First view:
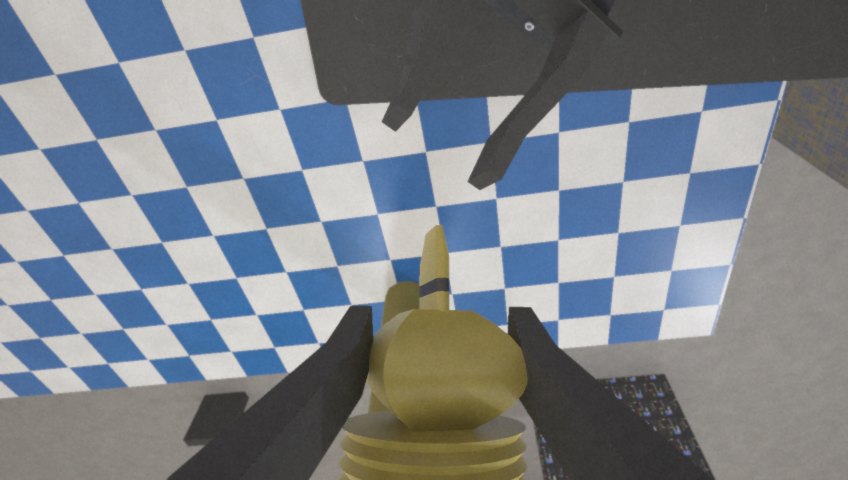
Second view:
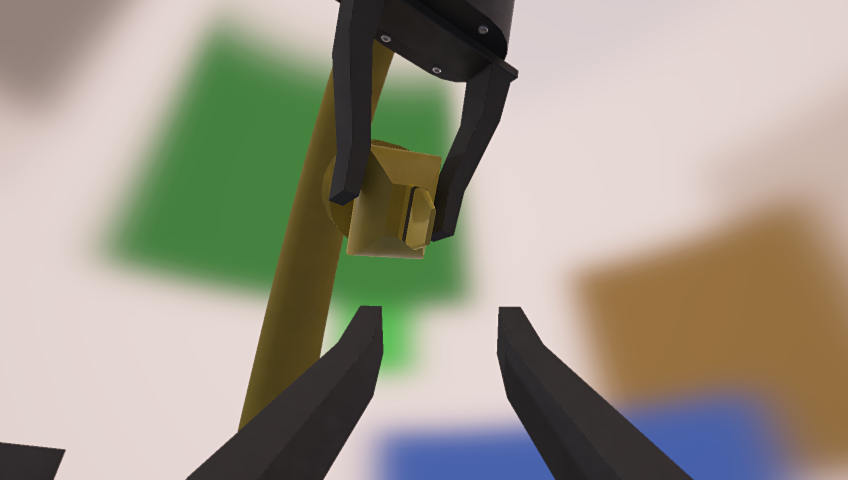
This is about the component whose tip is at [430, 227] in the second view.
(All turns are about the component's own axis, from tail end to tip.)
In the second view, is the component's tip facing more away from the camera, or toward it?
Toward
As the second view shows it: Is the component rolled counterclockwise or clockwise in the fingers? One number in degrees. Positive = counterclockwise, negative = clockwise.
15
